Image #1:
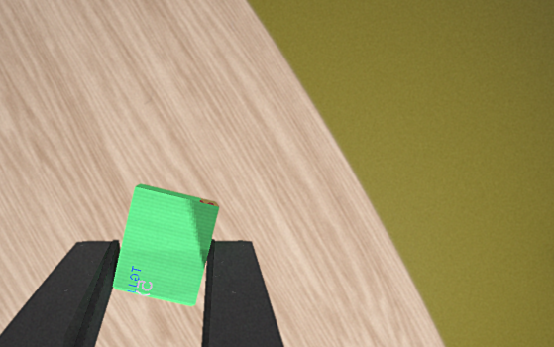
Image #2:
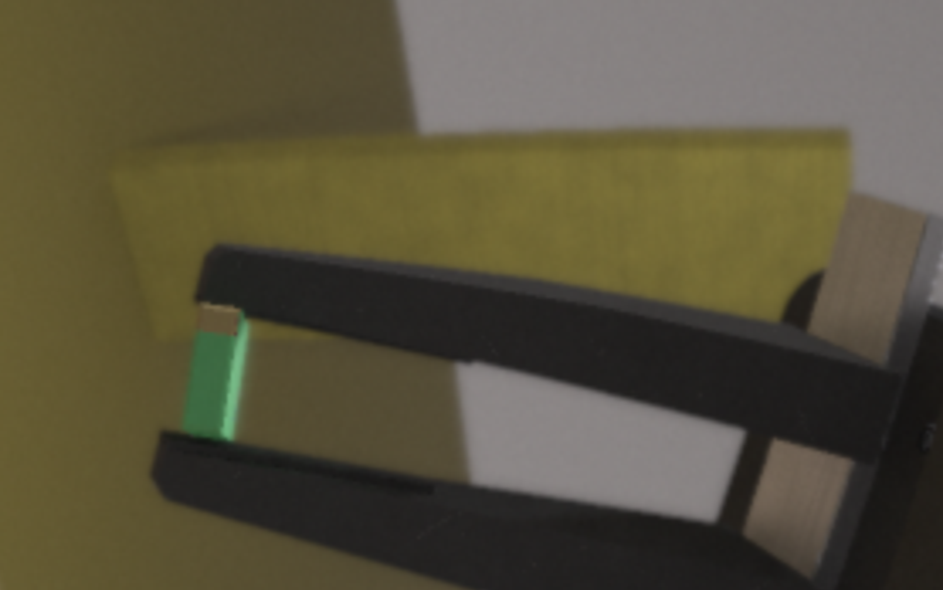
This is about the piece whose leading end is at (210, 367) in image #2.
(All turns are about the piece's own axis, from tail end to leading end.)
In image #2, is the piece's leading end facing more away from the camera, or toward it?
Toward

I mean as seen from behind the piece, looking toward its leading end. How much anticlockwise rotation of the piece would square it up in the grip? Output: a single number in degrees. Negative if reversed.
+7
